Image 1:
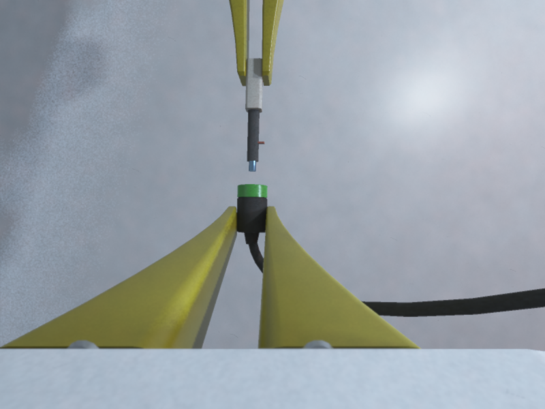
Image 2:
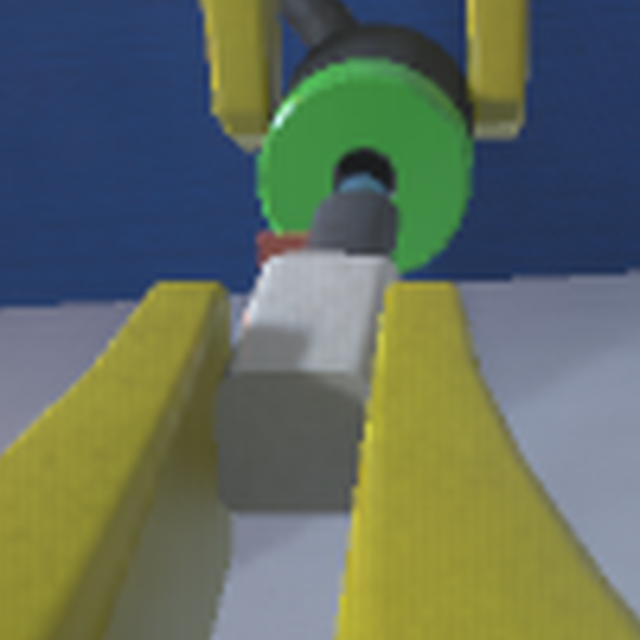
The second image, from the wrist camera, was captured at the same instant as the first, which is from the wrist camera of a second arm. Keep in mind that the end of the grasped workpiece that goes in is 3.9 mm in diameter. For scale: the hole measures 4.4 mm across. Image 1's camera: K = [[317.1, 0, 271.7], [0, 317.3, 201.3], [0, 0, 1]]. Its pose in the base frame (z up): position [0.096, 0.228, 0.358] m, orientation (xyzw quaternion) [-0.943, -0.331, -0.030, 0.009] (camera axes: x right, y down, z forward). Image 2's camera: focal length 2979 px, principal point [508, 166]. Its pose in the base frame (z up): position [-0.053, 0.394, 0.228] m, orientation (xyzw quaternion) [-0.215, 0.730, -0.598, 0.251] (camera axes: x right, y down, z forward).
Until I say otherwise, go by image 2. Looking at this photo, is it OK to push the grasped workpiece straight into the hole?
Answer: Yes. It's lined up and straight, so guide it straight in.
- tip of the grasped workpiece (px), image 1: [252, 171]
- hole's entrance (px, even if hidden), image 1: [252, 185]
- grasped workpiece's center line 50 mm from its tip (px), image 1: [254, 76]
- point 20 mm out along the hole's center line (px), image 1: [253, 147]
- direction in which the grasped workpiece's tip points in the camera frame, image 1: [-0.02, 1.00, -0.04]
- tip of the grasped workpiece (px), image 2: [361, 201]
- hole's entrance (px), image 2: [364, 179]
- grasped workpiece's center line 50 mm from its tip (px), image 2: [308, 401]
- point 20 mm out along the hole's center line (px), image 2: [349, 243]
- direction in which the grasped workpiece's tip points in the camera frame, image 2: [0.01, -0.20, 0.98]
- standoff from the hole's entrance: 7 mm
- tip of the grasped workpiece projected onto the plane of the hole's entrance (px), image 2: [367, 179]
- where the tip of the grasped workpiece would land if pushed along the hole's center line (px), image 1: [252, 185]
